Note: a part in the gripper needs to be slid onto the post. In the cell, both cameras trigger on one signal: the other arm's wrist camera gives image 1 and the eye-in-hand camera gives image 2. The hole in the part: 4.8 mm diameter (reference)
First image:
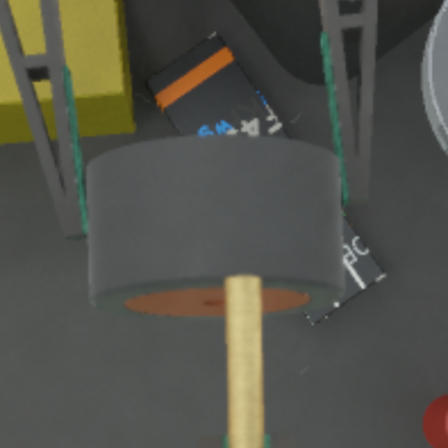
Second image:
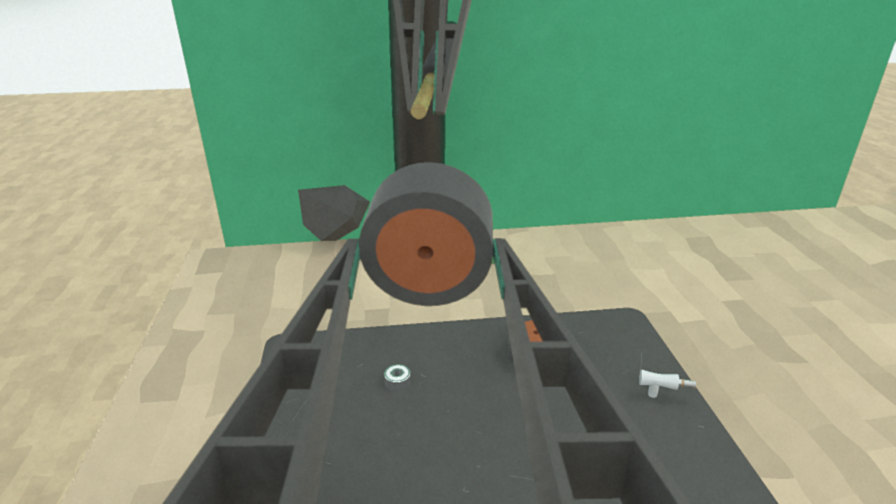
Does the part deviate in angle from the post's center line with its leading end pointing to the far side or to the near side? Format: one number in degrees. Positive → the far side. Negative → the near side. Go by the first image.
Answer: -2

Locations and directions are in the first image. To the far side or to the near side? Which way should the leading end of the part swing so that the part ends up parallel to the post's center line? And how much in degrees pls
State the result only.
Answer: Far side, 2 deg

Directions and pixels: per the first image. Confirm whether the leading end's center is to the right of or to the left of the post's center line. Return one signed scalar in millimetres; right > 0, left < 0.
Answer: -4

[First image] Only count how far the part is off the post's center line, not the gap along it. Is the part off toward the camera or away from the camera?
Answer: away from the camera

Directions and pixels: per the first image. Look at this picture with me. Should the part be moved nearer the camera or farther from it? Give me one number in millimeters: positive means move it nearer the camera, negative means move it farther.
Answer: +34 mm
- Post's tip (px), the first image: (242, 279)
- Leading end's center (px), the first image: (217, 303)
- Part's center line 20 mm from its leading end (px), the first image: (213, 173)
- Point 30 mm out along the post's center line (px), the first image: (237, 43)
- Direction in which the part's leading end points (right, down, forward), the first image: [0.03, 1.00, -0.05]
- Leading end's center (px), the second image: (431, 218)
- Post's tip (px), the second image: (418, 111)
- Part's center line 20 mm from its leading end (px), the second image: (425, 251)
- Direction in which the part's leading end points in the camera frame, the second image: [0.06, -0.54, 0.84]
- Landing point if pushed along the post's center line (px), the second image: (431, 216)
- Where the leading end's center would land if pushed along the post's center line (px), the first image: (218, 308)
